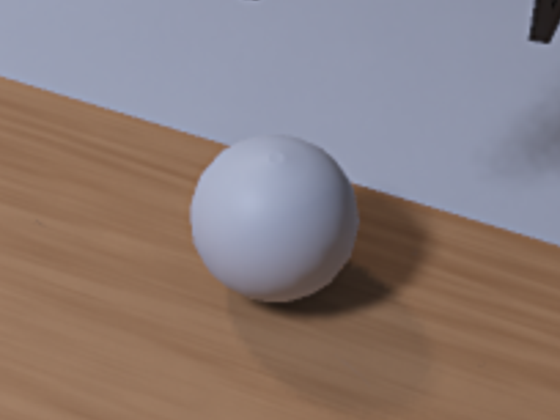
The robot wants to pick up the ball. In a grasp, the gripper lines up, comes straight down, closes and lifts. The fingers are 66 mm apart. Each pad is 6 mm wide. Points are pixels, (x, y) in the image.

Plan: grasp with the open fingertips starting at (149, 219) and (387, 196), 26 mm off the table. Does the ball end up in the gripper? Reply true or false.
true
